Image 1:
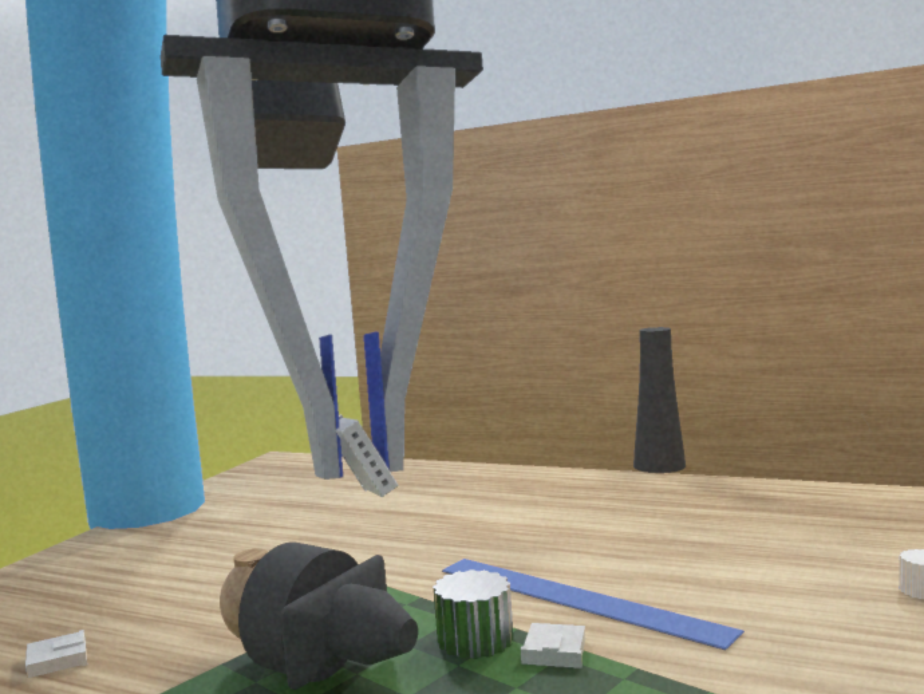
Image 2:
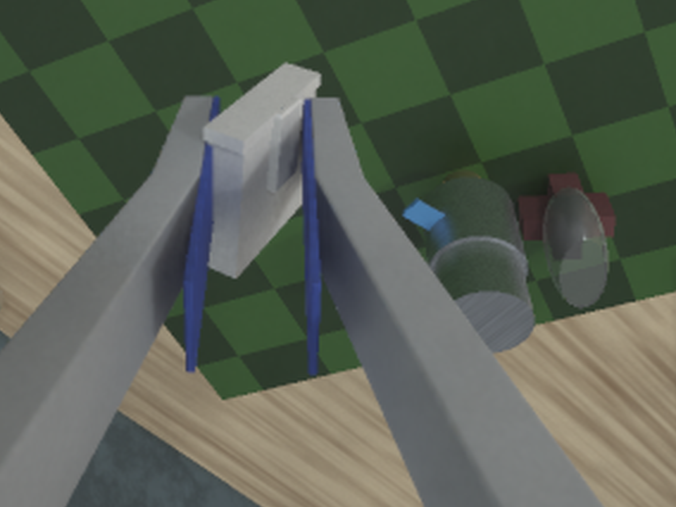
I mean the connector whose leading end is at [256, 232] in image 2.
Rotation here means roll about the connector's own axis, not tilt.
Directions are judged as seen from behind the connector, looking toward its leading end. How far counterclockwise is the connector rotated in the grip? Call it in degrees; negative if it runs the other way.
-28
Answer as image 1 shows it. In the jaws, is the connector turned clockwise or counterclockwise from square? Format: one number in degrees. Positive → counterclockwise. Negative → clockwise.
28
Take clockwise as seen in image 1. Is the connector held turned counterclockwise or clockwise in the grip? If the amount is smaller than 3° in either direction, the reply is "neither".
Counterclockwise
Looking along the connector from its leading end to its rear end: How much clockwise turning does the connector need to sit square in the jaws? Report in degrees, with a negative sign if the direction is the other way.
28
